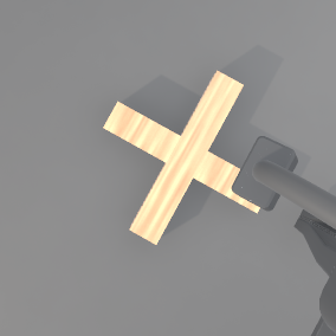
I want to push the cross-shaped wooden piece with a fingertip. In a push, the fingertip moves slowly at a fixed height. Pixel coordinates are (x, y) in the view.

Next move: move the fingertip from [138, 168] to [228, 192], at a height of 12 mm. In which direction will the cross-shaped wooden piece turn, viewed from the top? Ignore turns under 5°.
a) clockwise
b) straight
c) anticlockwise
c
